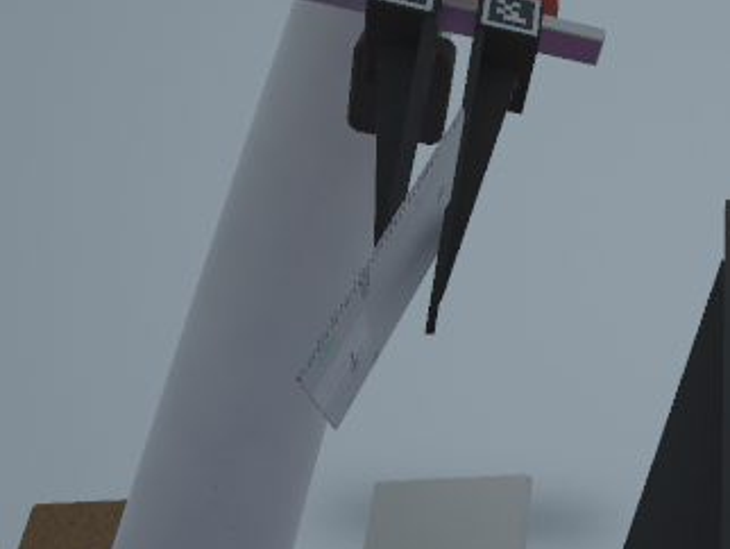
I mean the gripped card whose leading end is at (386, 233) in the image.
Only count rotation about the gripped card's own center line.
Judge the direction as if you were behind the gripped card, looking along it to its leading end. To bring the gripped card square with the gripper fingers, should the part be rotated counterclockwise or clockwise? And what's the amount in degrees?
clockwise, 19 deg
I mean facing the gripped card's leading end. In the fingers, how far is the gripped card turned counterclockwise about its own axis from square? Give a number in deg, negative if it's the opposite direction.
-19
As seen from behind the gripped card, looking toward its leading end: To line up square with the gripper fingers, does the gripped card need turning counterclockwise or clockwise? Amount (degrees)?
clockwise, 19 deg
